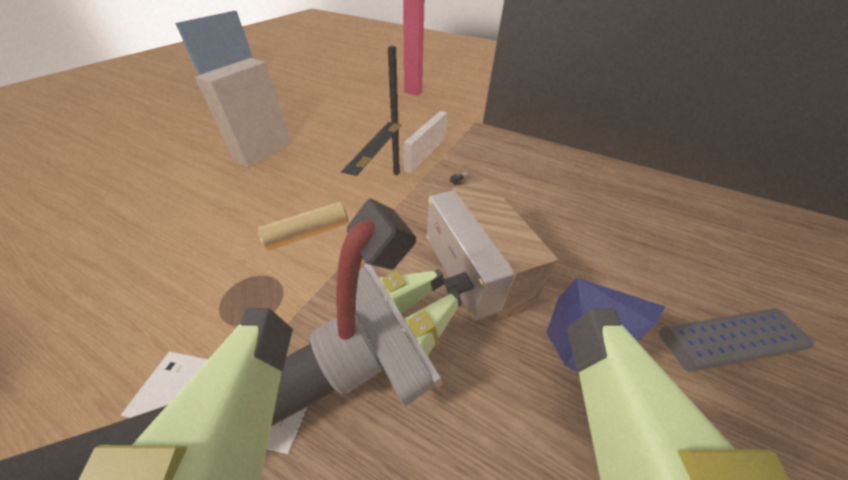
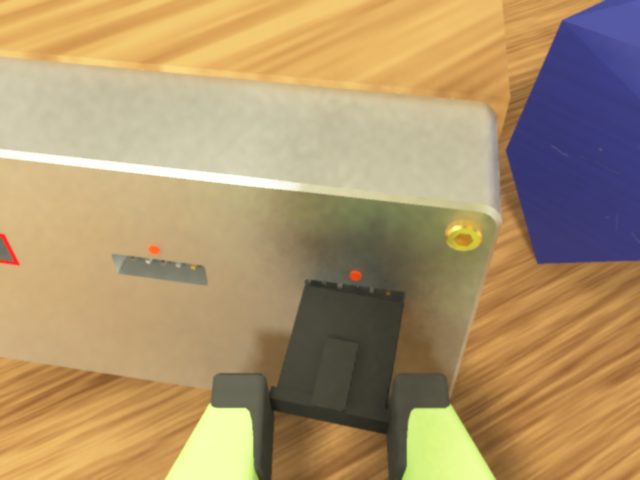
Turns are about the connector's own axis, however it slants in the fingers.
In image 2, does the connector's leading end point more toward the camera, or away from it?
away
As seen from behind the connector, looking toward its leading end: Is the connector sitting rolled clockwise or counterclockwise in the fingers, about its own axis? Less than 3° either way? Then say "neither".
neither
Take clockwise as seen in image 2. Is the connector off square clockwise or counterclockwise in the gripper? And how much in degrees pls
counterclockwise, 1.0°
